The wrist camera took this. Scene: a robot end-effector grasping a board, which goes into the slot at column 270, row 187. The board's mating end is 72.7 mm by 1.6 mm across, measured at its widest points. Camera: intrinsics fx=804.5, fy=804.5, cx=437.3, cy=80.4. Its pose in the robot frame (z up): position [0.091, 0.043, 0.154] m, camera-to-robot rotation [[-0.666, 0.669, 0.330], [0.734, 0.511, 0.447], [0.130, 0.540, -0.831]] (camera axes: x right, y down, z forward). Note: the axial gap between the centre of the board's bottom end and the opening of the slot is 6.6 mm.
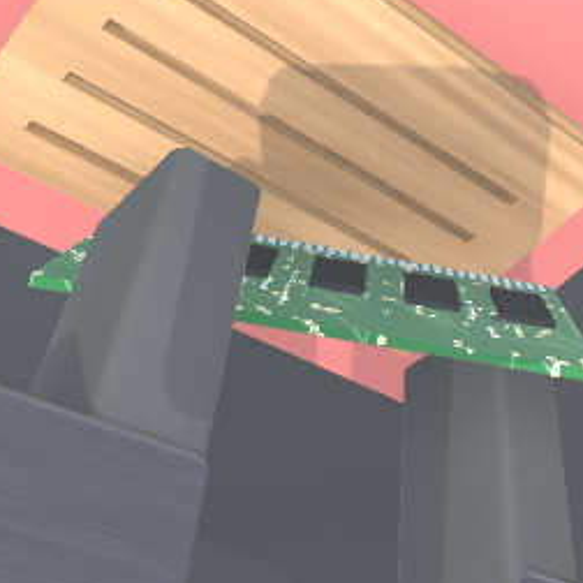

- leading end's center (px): (341, 253)
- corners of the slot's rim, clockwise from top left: (75, 74), (431, 269), (423, 276), (68, 83)
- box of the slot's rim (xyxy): [68, 74, 431, 276]
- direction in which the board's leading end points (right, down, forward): [-0.06, -0.05, 1.00]
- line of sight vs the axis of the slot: 40°
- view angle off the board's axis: 15°
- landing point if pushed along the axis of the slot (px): (340, 226)
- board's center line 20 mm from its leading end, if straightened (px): (345, 350)
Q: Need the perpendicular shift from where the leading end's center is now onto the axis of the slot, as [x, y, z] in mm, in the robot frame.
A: [-0.2, -15.0, 0.0]
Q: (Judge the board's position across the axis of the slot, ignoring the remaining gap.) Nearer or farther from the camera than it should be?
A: farther
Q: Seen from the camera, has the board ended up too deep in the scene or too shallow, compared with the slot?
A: Too deep
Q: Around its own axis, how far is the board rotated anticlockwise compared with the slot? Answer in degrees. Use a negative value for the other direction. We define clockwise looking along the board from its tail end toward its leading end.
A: +28
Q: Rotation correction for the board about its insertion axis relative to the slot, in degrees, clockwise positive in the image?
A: +28
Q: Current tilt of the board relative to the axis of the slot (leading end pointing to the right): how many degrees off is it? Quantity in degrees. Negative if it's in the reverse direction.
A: +6
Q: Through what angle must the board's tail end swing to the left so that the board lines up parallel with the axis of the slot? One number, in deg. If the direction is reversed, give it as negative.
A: -6
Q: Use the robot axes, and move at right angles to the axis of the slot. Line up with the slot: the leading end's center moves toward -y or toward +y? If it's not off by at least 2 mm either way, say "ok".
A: -y
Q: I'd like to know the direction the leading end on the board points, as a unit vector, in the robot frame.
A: [0.33, 0.37, -0.87]
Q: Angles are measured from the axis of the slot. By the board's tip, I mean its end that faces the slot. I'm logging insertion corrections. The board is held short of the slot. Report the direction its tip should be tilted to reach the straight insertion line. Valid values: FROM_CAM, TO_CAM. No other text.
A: TO_CAM
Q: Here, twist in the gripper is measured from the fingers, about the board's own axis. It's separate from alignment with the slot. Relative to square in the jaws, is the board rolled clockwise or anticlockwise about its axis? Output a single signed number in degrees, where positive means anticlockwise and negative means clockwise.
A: +24
